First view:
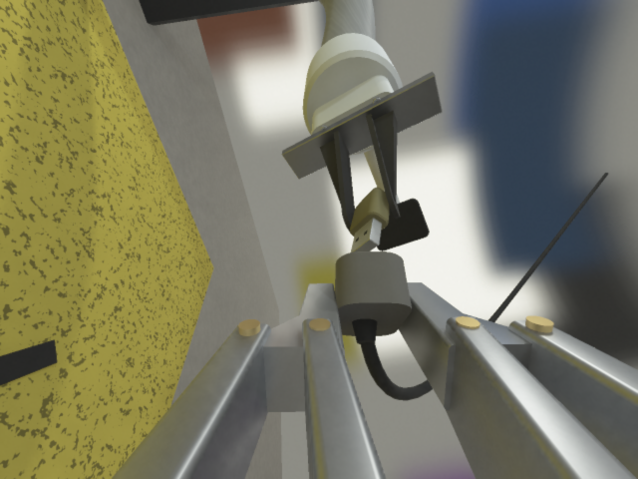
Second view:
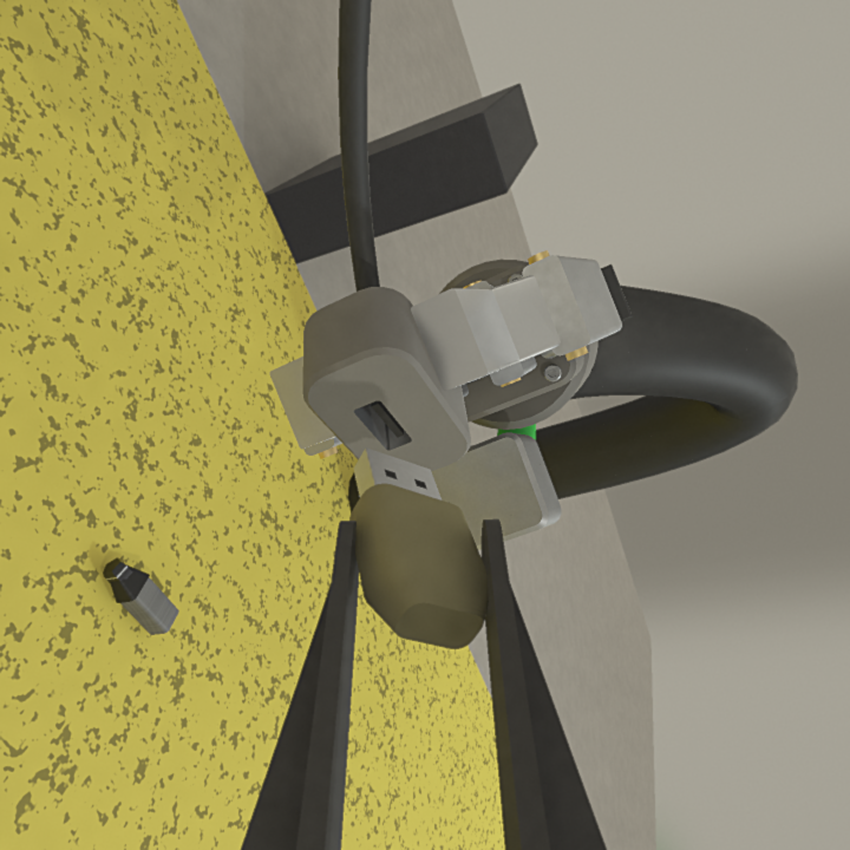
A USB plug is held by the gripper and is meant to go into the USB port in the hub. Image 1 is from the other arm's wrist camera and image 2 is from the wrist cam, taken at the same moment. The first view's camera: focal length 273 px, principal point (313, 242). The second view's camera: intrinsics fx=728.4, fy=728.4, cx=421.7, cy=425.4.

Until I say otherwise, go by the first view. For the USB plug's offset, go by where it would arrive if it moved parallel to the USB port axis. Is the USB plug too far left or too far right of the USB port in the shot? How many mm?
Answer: Right, 1.8 mm
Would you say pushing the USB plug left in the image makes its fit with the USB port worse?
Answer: No
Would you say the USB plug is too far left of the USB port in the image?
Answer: No
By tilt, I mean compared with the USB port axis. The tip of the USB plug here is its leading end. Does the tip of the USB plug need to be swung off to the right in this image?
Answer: Yes.
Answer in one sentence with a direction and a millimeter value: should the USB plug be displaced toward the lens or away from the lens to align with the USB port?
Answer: It should be displaced 2.8 mm toward the lens.
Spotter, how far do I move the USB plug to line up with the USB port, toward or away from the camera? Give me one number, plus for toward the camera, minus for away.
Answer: +2.8 mm
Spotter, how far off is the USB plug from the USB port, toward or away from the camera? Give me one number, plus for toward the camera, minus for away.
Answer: -2.8 mm
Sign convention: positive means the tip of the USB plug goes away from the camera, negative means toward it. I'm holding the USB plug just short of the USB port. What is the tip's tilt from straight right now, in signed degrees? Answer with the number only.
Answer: -13
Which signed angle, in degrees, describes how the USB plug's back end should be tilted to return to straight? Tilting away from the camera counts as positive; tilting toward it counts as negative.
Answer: -13°
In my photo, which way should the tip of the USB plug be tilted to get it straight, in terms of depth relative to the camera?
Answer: Away from the camera
